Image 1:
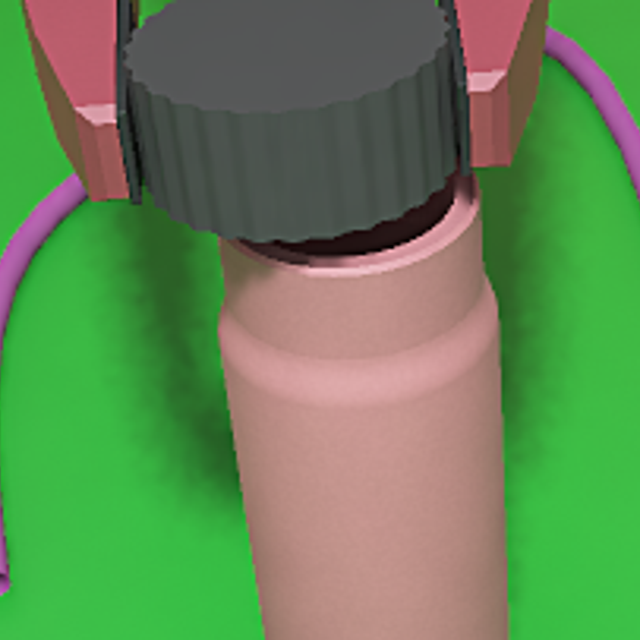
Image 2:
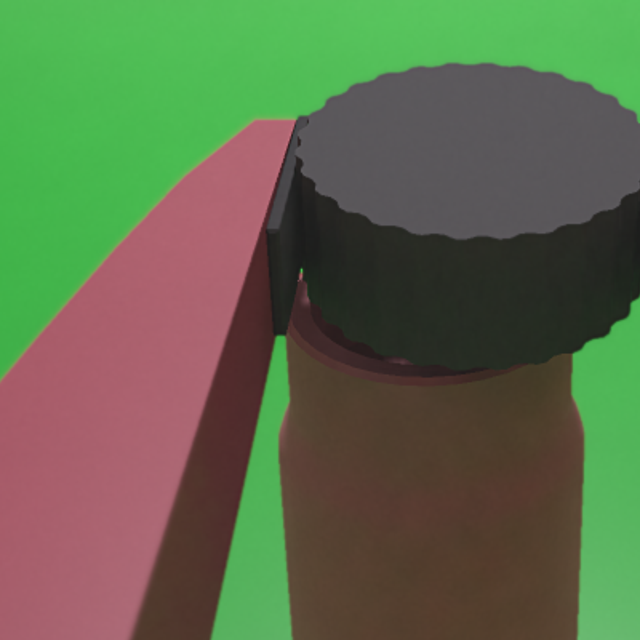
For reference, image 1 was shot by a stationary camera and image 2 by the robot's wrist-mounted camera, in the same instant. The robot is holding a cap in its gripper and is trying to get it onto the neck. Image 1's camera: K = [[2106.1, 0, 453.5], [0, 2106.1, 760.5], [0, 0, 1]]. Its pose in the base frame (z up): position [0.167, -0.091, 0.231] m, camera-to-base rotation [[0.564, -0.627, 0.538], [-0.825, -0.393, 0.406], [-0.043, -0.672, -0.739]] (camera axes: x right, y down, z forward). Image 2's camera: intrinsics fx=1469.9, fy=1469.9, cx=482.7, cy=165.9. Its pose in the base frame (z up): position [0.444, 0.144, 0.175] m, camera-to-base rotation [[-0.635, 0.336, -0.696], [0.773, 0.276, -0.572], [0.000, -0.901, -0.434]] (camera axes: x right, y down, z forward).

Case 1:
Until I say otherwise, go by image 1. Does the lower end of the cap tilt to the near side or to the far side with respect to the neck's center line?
Near side
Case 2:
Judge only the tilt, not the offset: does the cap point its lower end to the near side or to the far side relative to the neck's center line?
Near side
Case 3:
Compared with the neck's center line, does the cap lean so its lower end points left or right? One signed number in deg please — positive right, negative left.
1
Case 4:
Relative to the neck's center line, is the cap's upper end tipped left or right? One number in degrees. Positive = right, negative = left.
-1
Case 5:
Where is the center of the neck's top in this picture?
(346, 193)
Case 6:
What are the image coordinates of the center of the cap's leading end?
(301, 163)
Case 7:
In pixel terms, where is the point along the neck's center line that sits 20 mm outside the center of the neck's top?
(332, 40)
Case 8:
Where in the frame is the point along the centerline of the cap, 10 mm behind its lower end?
(292, 83)
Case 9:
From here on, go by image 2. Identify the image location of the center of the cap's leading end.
(473, 264)
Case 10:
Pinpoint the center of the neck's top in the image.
(429, 298)
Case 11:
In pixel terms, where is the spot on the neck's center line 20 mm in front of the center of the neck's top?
(426, 135)
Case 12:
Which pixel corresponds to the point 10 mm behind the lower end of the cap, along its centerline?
(474, 186)
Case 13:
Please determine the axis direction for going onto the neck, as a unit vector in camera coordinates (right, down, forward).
[0.00, 0.90, 0.43]
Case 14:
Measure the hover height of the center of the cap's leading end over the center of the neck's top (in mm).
4.5
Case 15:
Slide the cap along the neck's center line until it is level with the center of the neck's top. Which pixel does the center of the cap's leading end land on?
(473, 299)
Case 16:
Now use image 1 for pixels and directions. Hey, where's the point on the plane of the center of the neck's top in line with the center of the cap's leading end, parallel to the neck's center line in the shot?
(305, 196)
